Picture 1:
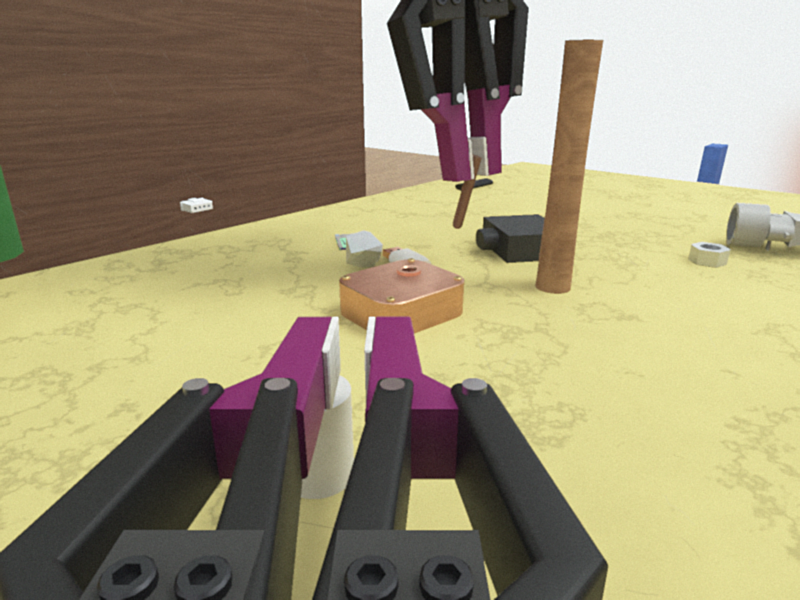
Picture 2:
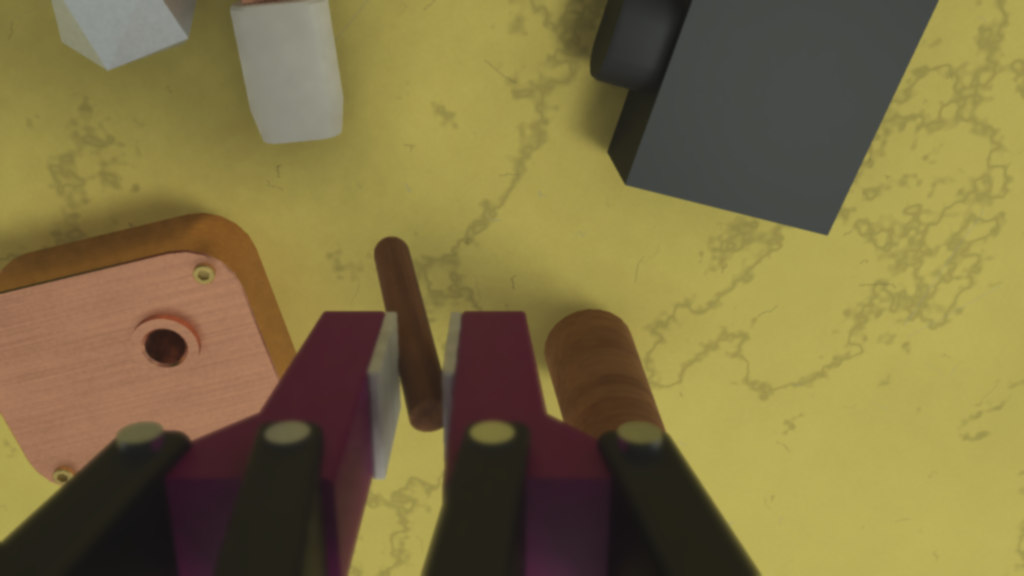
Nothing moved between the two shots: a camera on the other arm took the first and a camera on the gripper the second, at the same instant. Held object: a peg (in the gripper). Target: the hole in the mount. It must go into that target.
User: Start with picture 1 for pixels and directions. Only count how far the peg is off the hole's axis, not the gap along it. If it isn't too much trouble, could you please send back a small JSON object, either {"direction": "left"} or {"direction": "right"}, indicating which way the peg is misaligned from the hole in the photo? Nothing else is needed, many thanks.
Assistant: {"direction": "right"}

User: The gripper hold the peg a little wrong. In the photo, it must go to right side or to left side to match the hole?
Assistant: Left side

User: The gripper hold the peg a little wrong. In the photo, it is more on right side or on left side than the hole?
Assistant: Right side

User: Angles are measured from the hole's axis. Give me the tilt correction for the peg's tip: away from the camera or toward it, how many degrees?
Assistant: Toward the camera, 4°

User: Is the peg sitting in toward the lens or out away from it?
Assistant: out

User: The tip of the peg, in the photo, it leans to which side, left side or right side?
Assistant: left
